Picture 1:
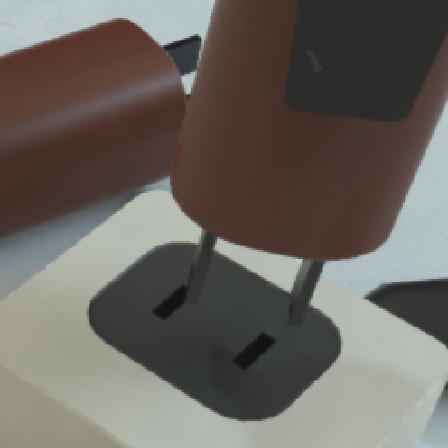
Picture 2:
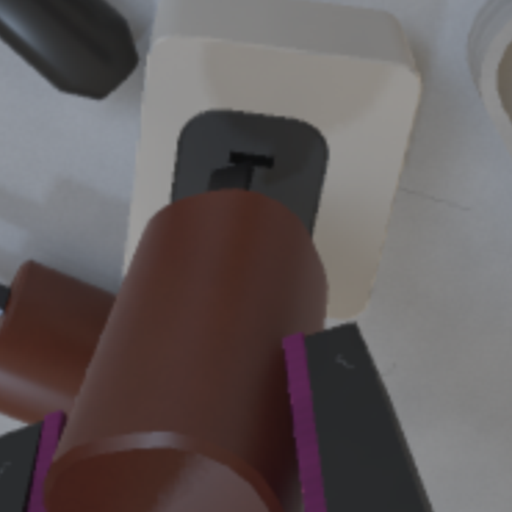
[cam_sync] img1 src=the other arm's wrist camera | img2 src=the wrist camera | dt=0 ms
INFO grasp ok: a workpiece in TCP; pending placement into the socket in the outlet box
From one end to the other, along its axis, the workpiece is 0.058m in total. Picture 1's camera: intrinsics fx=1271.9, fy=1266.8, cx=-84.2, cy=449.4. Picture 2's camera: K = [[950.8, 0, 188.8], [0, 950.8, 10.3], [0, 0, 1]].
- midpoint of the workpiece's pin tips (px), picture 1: (243, 300)
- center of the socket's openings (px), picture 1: (213, 326)
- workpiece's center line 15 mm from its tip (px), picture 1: (277, 200)
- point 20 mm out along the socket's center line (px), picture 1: (243, 208)
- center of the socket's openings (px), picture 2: (245, 193)
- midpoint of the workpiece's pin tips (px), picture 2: (249, 202)
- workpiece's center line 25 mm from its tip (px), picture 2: (222, 313)
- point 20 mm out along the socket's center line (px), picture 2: (245, 275)
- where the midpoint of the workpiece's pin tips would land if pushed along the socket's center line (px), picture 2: (249, 177)
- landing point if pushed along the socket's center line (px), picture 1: (232, 338)
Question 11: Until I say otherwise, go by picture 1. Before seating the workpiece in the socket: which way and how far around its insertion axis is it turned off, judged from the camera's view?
counterclockwise 30°
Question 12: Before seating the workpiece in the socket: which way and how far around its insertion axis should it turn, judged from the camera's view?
clockwise 30°
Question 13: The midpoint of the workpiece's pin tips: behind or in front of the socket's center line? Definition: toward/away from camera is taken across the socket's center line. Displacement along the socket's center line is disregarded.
in front
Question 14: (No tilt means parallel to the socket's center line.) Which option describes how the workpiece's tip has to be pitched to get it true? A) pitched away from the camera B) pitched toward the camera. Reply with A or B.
A
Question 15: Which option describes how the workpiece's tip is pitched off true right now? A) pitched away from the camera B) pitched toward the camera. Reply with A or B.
B
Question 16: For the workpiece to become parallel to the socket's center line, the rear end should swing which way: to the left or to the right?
left
